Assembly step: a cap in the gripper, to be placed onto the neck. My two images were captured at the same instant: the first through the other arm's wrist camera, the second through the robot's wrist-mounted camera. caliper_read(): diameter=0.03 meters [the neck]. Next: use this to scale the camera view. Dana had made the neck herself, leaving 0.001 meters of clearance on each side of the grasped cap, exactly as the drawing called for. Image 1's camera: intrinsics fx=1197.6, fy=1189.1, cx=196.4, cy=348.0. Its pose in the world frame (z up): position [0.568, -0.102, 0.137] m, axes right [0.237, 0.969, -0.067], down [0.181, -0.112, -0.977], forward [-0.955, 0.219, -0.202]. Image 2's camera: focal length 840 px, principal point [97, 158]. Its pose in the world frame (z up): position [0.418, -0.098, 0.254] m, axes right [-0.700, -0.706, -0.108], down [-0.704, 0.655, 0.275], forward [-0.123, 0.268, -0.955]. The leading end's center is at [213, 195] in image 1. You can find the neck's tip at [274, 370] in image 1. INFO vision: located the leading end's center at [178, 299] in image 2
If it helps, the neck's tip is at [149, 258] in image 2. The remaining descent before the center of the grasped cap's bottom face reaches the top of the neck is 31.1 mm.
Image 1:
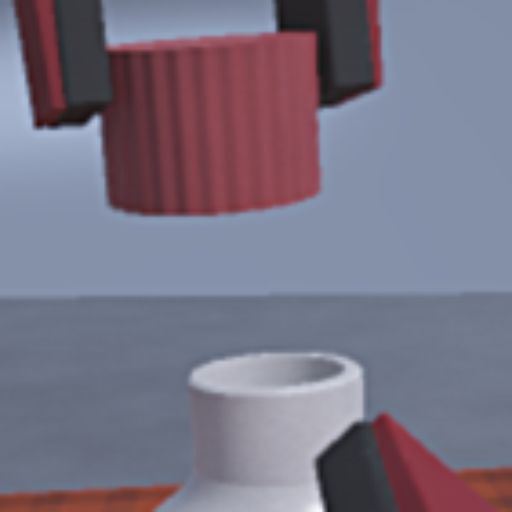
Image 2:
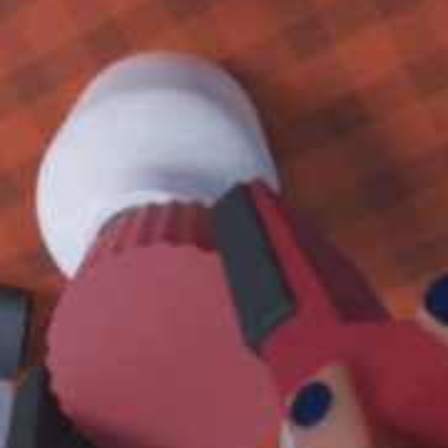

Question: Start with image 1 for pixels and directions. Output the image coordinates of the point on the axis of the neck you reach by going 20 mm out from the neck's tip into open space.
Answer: [267, 256]
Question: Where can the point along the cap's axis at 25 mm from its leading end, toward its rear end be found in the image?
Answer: [203, 42]
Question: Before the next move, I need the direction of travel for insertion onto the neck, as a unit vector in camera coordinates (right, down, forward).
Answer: [0.07, 0.98, 0.20]
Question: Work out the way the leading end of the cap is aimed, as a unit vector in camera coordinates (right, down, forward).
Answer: [0.07, 0.95, 0.29]
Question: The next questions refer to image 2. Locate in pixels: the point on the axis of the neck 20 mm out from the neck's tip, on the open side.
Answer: [144, 300]
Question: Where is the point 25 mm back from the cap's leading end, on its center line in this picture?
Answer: [168, 361]
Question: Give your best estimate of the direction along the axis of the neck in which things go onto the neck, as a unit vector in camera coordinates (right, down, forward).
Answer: [0.11, -0.27, 0.96]
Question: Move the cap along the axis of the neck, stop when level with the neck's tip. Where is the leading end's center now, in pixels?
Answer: [181, 233]
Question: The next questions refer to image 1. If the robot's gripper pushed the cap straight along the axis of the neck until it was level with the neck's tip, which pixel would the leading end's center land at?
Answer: [225, 376]
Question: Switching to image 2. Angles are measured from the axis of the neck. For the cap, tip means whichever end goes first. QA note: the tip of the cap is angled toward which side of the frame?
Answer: Right
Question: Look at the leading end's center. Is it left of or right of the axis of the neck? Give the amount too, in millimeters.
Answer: Right, 6.1 mm
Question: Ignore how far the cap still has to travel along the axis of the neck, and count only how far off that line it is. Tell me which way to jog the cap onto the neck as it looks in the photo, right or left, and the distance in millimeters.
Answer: Left, 6.1 millimeters
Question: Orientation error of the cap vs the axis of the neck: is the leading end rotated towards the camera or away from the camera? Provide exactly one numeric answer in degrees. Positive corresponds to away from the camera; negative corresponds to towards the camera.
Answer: 4
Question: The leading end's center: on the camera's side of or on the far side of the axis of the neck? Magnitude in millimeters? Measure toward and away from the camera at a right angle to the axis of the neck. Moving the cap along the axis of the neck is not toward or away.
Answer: Camera's side, 6.2 mm
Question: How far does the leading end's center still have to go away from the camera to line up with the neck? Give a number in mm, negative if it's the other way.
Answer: 6.2
